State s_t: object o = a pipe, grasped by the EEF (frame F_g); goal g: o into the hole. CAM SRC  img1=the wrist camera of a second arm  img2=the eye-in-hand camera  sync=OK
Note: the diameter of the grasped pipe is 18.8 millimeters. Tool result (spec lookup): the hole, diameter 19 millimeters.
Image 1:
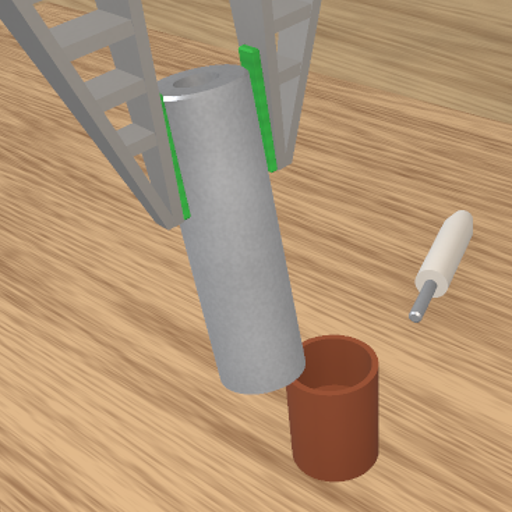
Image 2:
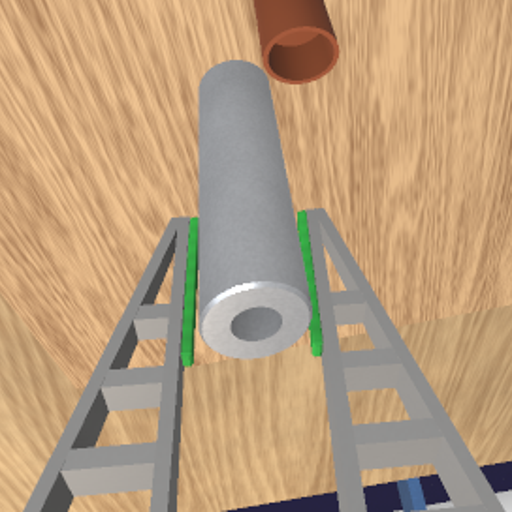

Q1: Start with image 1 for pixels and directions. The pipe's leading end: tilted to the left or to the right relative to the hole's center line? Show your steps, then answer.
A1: Leading end at x=262, y=368
50 mm back along its center line: x=211, y=145
If it were straight, that would be at x=237, y=155
The difference has a component of 27.0 px to the left
At about 5.52 px/mm, that's 27.0 / 5.52 = 4.9 mm
Its rear end leans asin(4.9 / 50) = 6° that way, so its leading end points to the right
Answer: Right
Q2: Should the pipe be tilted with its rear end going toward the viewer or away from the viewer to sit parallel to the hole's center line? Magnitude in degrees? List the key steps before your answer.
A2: Leading end at x=262, y=368
50 mm back along its center line: x=211, y=145
If it were straight, that would be at x=237, y=155
The difference has a component of 15.8 px away from the viewer
At about 2.5 px/mm, that's 15.8 / 2.5 = 6.3 mm
Its rear end leans asin(6.3 / 50) = 7° that way, so its leading end points toward the viewer
Answer: 7° toward
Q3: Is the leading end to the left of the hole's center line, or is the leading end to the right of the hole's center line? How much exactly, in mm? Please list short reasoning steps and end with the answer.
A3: Leading end at x=262, y=368, hole at x=331, y=363
Gap along the axis ≈ 10.5 mm
Pushed straight in, it lands at x=266, y=404
Its miss has a component of 67.4 px to the left
Scale that way ≈ 4.38 px/mm
Offset = 67.4 / 4.38 = 15.4 mm
Answer: 15.4 mm left
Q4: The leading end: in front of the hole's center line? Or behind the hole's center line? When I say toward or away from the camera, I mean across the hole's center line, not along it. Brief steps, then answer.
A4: Image 1: leading end at x=262, y=368, hole at x=331, y=363
Image 2: leading end at x=234, y=89, hole at x=301, y=56
Let g be the gap along the axis, d the offset away from image 1's camera, and s the offset to the right in image 1
s ≈ -15.4 mm
In image 1 it looks -0.3 mm out along the axis: 0.77 g + 0.64 d + 0.03 s = -0.3
In image 2 it looks 4.5 mm out along the axis: 0.7 g - 0.46 d + 0.55 s = 4.5
Solving: g = 10.4 mm, d = -12.3 mm
Answer: In front
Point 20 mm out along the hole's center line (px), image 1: x=327, y=294
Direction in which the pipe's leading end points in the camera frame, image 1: [0.19, 0.82, 0.54]
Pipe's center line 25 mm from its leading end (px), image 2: x=240, y=158
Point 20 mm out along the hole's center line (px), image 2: x=314, y=110
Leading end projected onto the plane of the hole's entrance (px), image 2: x=232, y=62
